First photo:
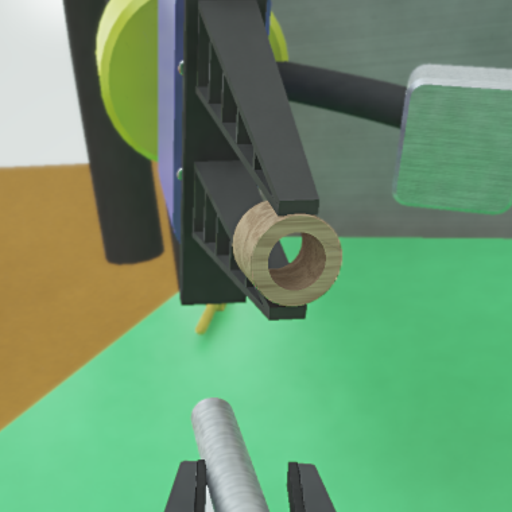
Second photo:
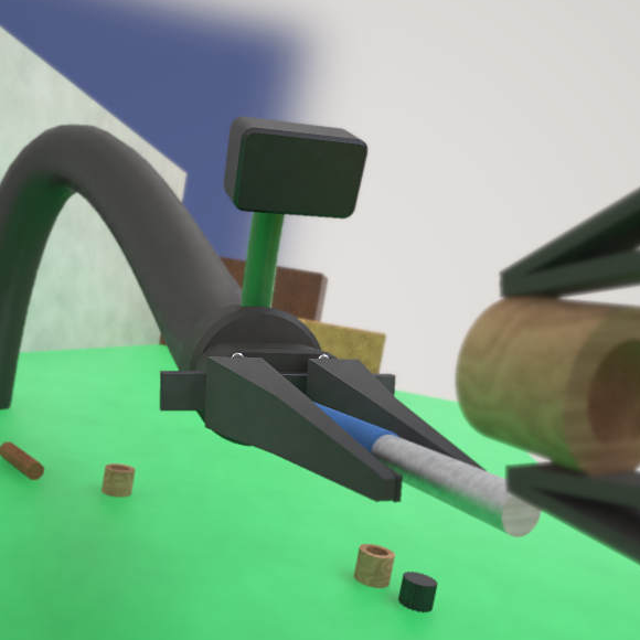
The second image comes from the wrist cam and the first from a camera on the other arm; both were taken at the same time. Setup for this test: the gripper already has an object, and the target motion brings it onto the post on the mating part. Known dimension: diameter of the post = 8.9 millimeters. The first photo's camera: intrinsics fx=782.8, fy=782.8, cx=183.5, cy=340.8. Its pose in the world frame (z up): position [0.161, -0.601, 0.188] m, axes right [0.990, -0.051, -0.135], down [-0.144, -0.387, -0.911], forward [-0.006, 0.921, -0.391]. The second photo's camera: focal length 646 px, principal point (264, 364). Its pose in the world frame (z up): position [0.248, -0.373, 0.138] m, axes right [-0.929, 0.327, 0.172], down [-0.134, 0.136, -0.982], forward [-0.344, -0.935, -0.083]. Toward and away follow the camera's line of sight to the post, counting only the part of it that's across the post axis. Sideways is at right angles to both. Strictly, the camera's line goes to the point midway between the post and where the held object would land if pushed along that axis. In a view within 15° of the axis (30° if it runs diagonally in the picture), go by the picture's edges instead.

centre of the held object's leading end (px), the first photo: (297, 261)
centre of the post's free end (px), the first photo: (212, 416)
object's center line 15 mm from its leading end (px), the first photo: (277, 244)
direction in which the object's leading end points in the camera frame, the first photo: [0.16, 0.35, -0.92]
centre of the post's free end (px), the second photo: (522, 512)
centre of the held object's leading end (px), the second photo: (510, 368)
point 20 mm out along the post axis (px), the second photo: (624, 557)
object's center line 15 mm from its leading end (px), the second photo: (609, 390)
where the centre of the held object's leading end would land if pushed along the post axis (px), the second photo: (441, 356)
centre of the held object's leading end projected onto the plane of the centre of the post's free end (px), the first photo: (316, 285)
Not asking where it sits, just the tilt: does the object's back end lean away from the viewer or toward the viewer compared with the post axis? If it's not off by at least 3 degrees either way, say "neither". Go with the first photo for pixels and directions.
neither
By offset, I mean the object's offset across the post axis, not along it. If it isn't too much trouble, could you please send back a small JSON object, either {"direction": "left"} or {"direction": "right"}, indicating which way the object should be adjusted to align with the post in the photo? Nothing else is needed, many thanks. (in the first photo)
{"direction": "left"}
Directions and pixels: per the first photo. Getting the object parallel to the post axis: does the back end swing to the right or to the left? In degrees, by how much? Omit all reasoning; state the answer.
right, 3 degrees
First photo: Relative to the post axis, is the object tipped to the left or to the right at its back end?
left
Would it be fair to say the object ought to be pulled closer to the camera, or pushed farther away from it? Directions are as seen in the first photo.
pushed
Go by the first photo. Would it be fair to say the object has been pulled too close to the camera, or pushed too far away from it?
pulled
